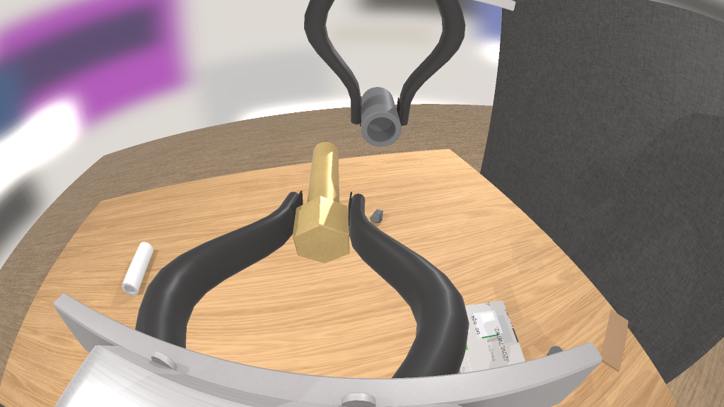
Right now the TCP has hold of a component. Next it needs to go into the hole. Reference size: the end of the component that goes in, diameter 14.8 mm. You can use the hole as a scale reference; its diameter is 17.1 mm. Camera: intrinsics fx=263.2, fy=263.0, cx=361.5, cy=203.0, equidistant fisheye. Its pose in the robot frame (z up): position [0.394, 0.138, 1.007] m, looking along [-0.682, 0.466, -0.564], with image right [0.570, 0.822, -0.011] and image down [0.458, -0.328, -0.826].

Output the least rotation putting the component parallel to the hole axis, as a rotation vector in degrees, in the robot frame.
[0, 1, -4]

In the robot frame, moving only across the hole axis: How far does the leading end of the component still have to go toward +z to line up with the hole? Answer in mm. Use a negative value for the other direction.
9.7

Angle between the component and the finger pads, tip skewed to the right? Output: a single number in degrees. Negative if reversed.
-6

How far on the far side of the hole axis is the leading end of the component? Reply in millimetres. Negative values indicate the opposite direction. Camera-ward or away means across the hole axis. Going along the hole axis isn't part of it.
11.9

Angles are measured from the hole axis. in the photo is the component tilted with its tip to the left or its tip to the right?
left

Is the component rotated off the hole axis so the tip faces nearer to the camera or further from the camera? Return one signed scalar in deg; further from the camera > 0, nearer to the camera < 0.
1

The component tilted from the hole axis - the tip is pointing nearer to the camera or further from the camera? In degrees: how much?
further, 1 deg

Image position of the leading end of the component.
(325, 152)

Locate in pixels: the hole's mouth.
(381, 130)

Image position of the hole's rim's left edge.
(367, 129)

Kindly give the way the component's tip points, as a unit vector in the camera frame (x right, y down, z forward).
[-0.08, -0.68, 0.73]

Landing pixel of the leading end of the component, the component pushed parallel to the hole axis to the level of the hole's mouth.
(327, 145)
